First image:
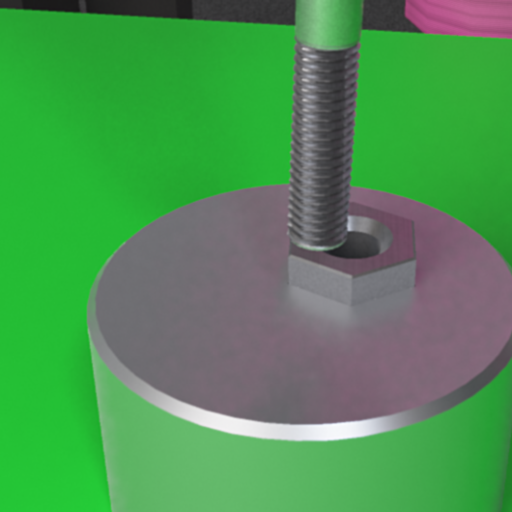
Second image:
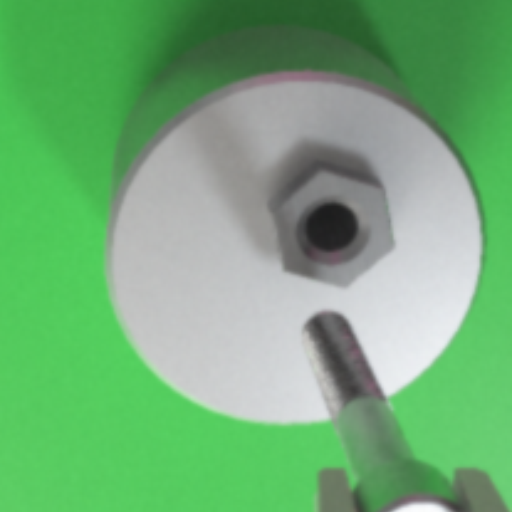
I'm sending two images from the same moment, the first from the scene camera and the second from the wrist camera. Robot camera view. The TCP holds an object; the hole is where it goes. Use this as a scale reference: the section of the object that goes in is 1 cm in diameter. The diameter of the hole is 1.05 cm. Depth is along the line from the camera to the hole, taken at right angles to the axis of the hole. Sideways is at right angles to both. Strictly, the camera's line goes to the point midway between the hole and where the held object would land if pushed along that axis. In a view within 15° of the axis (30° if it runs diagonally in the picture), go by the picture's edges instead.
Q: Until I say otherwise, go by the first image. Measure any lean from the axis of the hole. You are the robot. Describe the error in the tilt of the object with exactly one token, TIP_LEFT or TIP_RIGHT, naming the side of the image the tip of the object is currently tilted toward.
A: TIP_LEFT

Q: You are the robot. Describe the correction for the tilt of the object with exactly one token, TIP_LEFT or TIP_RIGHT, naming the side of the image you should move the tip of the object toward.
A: TIP_RIGHT

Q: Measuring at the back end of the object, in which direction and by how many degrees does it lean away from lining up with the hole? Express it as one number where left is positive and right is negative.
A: -2.3°

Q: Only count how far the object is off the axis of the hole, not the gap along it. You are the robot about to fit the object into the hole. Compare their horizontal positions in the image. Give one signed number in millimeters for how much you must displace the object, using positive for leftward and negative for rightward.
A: -6 mm

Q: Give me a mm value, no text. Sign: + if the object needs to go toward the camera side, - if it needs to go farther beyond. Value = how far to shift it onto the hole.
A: -16

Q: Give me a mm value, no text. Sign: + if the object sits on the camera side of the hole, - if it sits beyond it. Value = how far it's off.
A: 16

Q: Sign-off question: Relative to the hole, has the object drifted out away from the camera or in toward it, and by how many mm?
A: In toward the camera, 16 mm
